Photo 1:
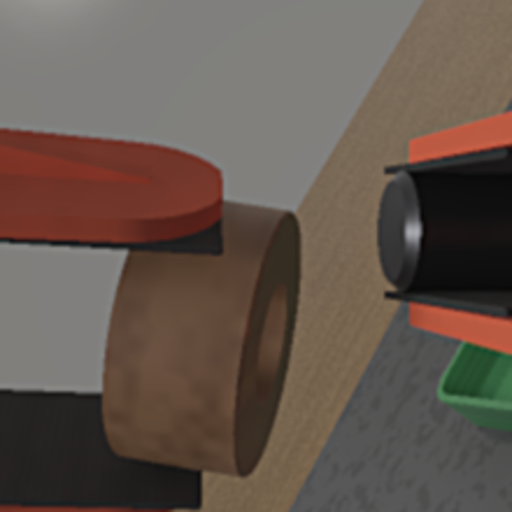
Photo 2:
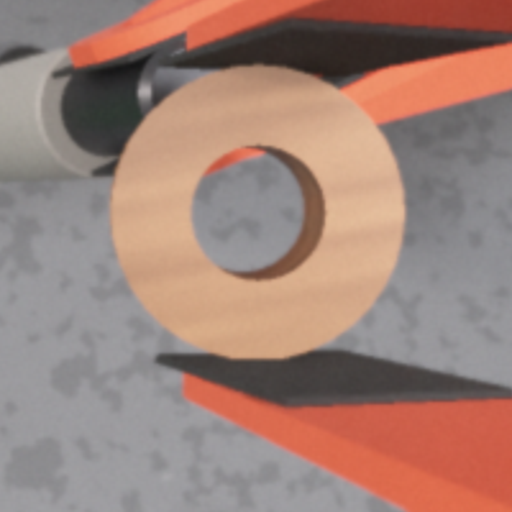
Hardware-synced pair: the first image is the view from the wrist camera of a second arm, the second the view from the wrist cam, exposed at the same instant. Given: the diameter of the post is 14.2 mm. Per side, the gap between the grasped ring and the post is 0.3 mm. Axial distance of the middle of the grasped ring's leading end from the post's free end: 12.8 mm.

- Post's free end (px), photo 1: (391, 231)
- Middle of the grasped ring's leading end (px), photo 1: (272, 343)
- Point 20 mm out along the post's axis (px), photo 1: (220, 229)
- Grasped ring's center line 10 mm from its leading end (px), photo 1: (190, 329)
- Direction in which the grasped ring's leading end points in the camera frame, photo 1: [0.98, 0.16, -0.10]
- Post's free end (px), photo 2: (192, 95)
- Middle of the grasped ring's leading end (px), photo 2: (242, 210)
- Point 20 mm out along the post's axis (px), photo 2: (273, 82)
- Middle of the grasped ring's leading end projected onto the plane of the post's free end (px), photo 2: (193, 209)
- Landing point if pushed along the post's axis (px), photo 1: (375, 342)

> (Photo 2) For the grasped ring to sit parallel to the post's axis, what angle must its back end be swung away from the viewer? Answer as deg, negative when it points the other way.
+23

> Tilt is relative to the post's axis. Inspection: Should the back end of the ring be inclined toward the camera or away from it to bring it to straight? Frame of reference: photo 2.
The back end should be inclined 23° away from the camera.

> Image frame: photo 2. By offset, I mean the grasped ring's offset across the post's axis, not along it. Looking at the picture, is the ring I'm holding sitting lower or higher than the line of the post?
lower
